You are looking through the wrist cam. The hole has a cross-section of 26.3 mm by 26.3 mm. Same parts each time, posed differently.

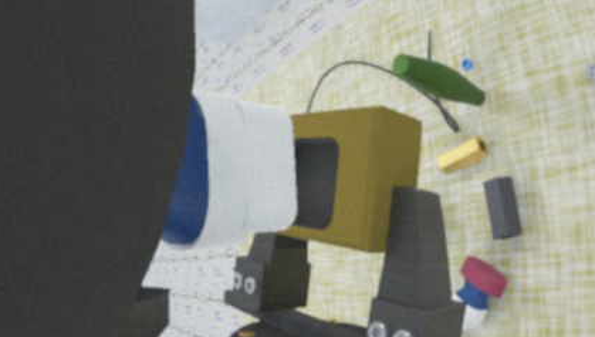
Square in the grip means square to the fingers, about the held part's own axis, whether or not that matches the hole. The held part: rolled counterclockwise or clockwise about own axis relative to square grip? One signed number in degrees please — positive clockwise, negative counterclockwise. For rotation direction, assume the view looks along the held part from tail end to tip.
0

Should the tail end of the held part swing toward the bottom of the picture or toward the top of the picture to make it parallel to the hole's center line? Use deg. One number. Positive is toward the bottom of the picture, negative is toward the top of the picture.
-5

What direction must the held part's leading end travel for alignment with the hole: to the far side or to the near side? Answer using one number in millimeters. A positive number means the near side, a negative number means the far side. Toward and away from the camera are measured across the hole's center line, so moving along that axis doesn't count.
-15.6

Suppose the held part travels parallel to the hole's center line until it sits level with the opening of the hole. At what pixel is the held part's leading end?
[342, 184]

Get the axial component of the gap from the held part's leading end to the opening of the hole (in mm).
28.0 mm

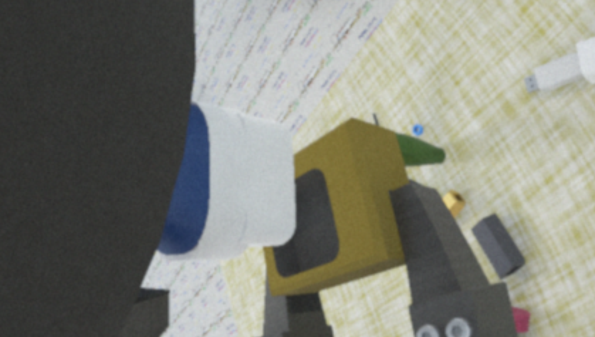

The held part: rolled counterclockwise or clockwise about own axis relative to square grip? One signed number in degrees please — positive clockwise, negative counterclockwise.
-4

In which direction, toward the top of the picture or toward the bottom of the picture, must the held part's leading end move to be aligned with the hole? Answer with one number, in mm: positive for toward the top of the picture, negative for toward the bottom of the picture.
-8.0

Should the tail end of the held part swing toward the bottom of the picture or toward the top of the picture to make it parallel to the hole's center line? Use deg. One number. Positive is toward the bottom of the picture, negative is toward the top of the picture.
0

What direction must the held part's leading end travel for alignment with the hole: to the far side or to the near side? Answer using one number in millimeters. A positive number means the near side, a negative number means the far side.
-11.1

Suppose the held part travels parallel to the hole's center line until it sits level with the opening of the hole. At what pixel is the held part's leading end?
[330, 197]

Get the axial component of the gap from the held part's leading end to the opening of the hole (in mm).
23.9 mm

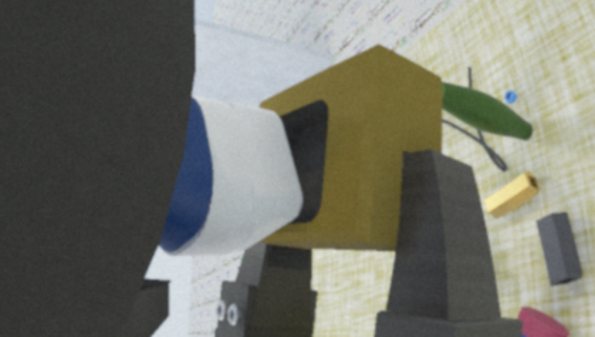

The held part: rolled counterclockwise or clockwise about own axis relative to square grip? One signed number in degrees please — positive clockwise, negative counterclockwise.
-22

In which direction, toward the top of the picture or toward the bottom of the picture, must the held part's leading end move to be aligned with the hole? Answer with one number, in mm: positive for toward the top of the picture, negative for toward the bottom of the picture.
5.5

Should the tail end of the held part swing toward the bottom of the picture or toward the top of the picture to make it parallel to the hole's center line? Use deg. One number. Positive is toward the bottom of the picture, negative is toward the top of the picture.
-4

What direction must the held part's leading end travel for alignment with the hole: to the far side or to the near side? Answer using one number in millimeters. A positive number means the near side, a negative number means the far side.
4.6

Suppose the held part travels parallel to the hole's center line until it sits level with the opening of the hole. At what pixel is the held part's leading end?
[273, 186]

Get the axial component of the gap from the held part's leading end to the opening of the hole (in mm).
4.3 mm

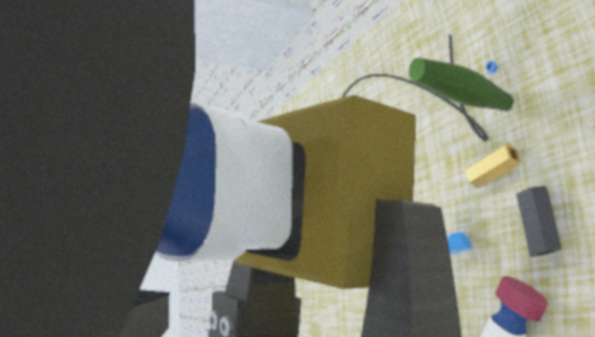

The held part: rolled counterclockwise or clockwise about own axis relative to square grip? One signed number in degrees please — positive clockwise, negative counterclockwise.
0

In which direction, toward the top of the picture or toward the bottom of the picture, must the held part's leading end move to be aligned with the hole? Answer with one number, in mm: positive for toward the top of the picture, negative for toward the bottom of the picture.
-2.1

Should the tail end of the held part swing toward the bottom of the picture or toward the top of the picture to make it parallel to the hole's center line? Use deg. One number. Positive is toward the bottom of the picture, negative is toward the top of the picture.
1

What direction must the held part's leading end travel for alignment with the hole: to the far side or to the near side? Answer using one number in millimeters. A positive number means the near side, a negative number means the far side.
0.3

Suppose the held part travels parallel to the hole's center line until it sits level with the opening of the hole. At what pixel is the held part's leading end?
[270, 192]

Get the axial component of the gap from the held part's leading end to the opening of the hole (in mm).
4.9 mm

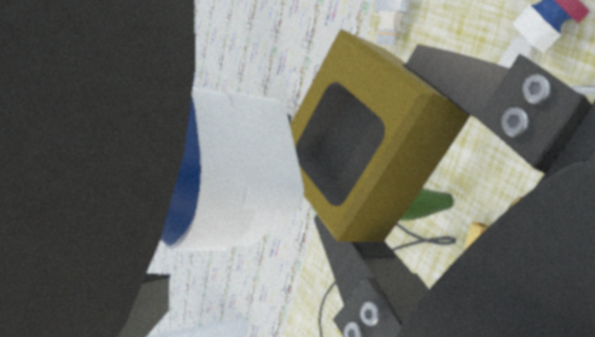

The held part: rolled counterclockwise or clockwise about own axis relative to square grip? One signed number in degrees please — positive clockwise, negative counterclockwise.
-21

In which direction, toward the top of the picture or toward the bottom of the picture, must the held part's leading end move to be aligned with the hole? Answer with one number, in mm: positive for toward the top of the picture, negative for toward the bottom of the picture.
10.4

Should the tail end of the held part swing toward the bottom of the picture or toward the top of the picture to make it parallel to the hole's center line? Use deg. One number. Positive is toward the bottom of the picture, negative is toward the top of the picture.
-2

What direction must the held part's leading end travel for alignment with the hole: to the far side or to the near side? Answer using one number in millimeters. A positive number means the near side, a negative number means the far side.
-4.9

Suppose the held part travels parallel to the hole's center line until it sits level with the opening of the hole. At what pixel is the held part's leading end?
[341, 184]

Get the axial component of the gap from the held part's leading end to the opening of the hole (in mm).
24.0 mm
